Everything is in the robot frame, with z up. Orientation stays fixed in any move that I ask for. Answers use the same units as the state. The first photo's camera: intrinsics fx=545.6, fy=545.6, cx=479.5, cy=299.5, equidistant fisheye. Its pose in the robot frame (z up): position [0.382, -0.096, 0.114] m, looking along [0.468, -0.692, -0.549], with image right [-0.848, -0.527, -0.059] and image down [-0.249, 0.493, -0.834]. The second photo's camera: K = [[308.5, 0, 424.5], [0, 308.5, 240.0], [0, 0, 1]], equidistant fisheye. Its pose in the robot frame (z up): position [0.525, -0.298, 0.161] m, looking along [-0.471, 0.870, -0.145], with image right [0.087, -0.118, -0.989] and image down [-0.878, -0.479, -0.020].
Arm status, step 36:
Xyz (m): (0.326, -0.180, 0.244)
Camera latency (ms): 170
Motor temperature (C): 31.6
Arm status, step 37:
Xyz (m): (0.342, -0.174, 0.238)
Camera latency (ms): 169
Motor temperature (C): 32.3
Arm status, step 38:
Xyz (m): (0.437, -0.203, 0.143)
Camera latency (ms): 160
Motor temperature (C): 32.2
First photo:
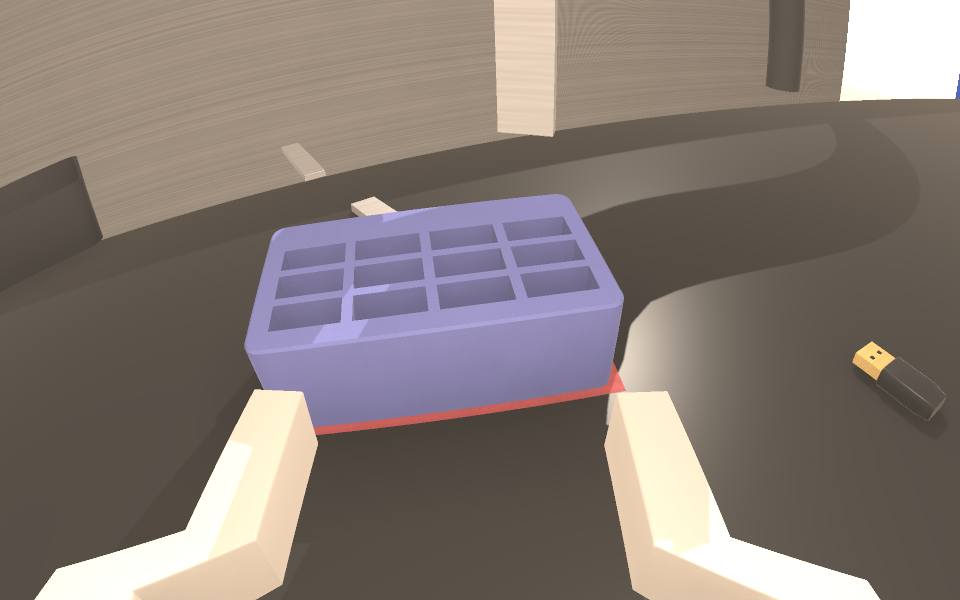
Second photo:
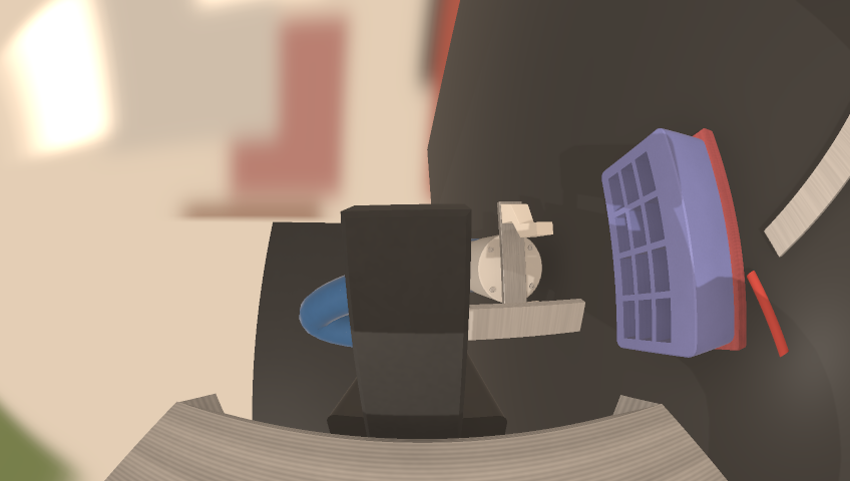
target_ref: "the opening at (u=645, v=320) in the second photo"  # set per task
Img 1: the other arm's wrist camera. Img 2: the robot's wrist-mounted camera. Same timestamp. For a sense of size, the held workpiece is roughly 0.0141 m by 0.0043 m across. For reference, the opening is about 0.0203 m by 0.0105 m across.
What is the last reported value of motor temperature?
32.2 C
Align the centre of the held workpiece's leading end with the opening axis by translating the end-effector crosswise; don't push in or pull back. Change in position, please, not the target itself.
(-0.005, -0.004, 0.000)
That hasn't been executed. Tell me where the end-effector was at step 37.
(0.342, -0.174, 0.238)
